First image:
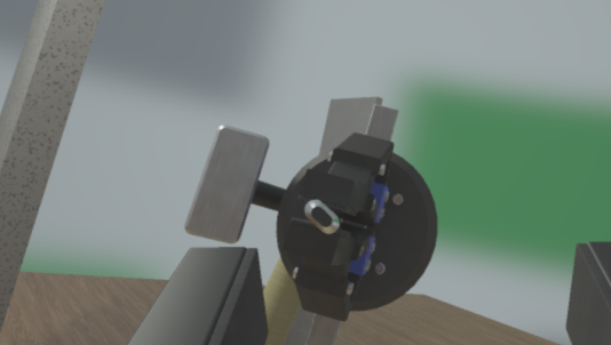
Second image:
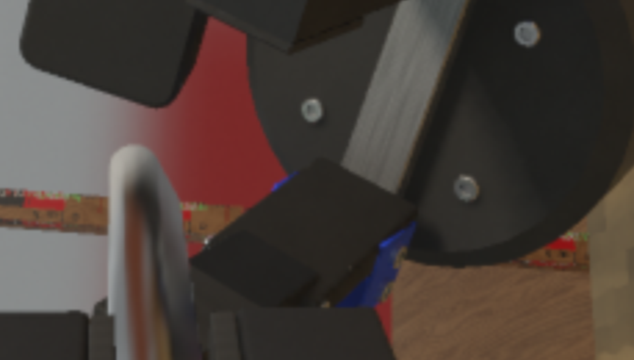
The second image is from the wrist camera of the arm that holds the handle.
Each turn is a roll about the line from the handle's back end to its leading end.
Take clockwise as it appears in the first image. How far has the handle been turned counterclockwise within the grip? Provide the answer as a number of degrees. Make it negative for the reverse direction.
-27
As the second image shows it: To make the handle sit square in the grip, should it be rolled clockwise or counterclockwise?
Clockwise
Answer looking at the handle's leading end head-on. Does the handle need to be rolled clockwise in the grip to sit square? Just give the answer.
No
